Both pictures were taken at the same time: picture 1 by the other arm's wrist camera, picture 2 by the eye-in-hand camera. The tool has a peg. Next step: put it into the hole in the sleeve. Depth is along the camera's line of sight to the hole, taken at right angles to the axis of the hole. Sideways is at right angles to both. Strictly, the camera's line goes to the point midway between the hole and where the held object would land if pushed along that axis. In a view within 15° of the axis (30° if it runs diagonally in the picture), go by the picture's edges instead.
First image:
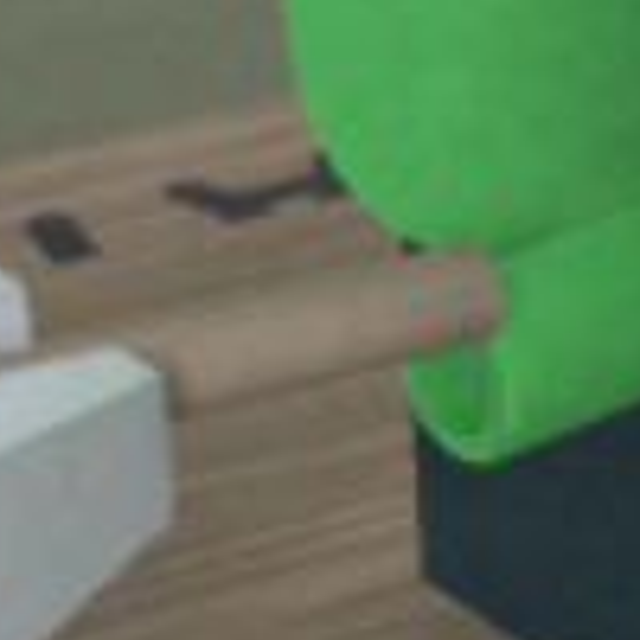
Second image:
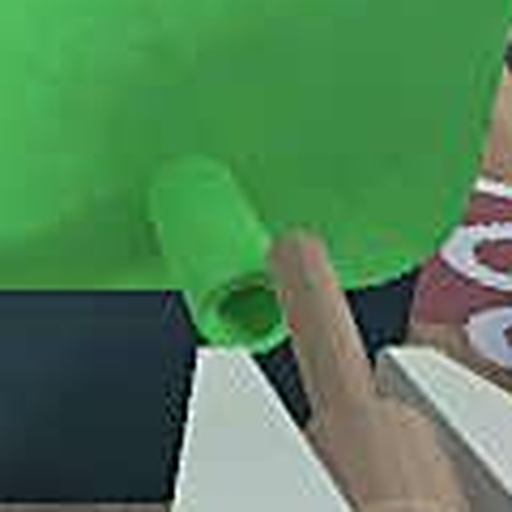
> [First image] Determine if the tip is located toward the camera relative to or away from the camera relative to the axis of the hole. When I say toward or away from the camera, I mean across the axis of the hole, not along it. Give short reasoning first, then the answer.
The first image: tip at [476, 291], hole at [450, 380]
The second image: tip at [296, 255], hole at [250, 314]
Let g be the gap along the axis, d the offset away from the first image's camera, and s the offset downward in the first image
s ≈ -3.7 mm
In the first image it looks -2.8 mm out along the axis: 0.85 g + 0.53 d + 0.01 s = -2.8
In the second image it looks 5.8 mm across the axis (right is positive): -1.0 d + 0.07 s = 5.8
Solving: g = 0.5 mm, d = -6.1 mm
=> Toward

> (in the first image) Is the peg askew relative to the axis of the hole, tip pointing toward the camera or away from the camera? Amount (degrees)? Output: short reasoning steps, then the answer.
If it were straight, the peg would be seen about 57° from end-on
It's seen about 63° from end-on
Its rear end leans 63 - 57 = 6° away from the camera, so its tip points toward the camera
=> 6 degrees toward

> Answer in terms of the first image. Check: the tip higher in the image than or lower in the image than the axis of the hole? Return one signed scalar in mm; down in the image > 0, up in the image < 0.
-3.7

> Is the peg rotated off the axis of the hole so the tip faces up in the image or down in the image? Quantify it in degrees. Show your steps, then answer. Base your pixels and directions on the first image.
Tip at [476, 291]
10 mm back along its center line: [293, 336]
If it were straight, that would be at [310, 357]
The difference has a component of 25.5 px up in the image
At about 20.87 px/mm, that's 25.5 / 20.87 = 1.2 mm
Its rear end leans asin(1.2 / 10) = 7° that way, so its tip points down in the image
=> 7 degrees down

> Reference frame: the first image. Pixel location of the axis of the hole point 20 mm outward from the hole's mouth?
[122, 516]

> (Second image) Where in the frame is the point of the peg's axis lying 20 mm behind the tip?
[338, 379]

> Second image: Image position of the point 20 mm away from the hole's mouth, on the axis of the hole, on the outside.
[321, 455]

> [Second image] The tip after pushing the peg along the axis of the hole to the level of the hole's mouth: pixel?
[294, 252]

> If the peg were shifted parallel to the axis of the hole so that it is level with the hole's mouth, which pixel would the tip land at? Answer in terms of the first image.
[484, 287]

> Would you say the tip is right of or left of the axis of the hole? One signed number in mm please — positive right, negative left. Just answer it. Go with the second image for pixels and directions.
6.0

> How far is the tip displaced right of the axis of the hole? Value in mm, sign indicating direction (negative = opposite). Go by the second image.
6.0
